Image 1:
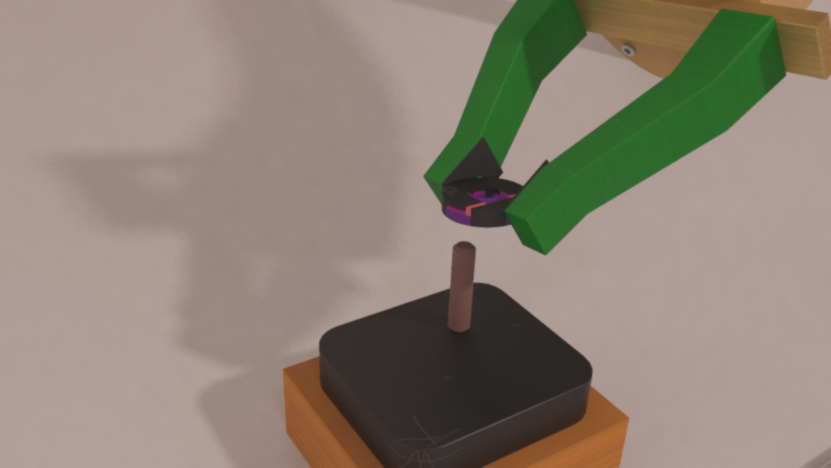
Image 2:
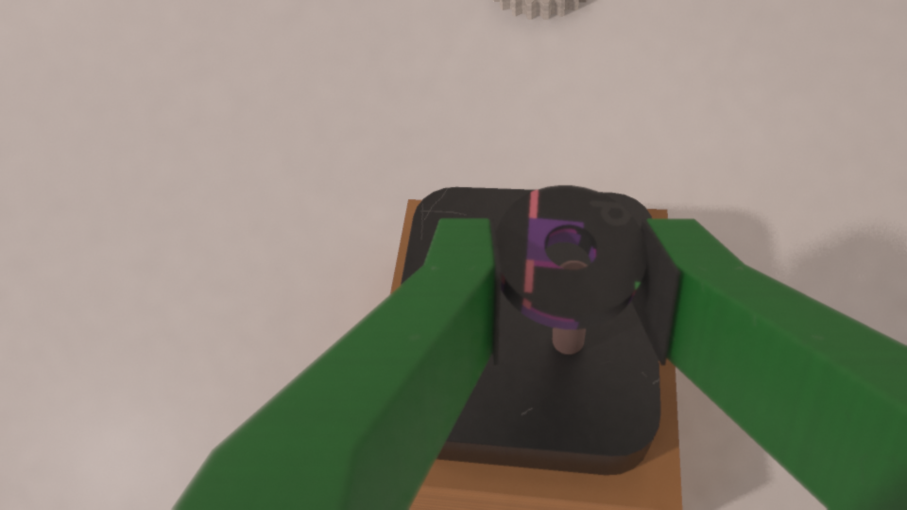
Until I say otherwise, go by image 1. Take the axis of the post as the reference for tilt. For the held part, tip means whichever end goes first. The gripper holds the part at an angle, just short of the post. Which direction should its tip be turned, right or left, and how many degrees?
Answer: Left, 3 degrees

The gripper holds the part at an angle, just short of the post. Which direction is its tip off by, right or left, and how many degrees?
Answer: Right, 3 degrees

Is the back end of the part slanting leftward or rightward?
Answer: It slants leftward.

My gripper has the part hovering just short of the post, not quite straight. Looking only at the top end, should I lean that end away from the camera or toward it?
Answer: Toward the camera.

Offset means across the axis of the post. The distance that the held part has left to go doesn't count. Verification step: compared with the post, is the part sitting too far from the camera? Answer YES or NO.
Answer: YES

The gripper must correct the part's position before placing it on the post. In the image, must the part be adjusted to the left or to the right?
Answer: To the left

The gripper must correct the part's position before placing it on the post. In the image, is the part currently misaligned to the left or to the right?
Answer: To the right
